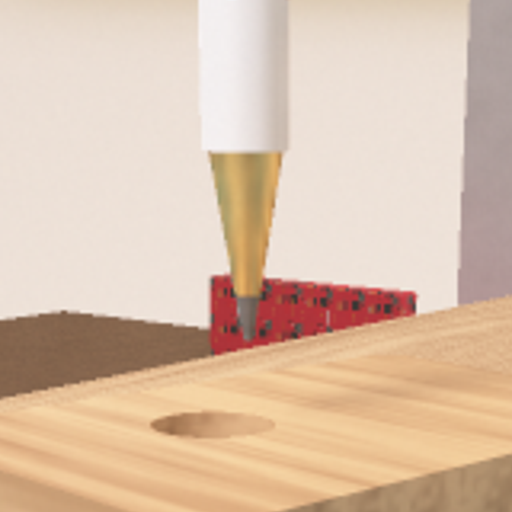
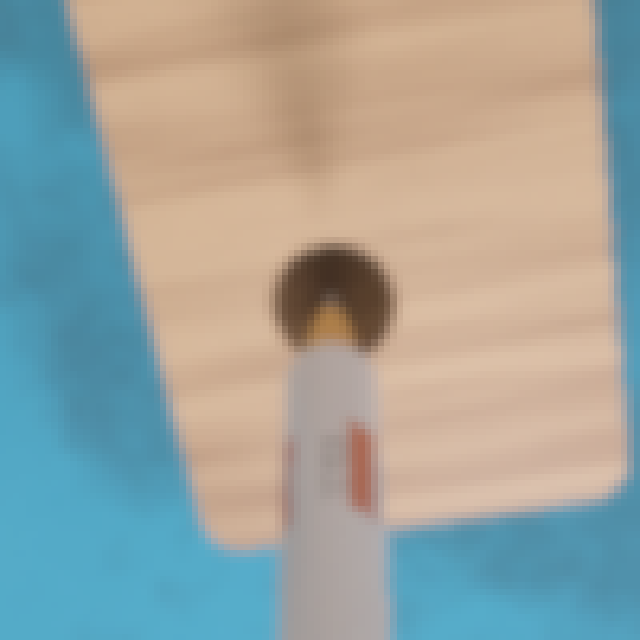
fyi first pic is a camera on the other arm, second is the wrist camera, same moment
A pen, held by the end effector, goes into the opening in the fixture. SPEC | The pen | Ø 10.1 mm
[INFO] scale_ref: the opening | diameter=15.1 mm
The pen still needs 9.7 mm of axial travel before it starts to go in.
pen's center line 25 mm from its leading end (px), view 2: [332, 401]
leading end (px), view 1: [248, 340]
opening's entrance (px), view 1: [213, 424]
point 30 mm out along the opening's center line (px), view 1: [209, 164]
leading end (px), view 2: [331, 297]

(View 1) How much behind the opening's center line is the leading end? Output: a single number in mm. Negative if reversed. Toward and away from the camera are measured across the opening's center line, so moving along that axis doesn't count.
2.8

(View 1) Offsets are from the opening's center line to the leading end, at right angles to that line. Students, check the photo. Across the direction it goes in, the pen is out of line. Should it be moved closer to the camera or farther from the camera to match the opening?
Closer
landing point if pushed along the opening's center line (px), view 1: [248, 419]
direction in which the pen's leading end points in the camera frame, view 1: [-0.01, 0.93, 0.36]
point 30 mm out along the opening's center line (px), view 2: [329, 421]
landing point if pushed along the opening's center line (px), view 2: [332, 262]
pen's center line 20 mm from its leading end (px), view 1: [246, 167]
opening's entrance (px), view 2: [333, 305]

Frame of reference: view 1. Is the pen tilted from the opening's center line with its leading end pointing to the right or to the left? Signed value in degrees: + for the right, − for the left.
0

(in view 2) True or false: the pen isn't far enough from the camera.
True
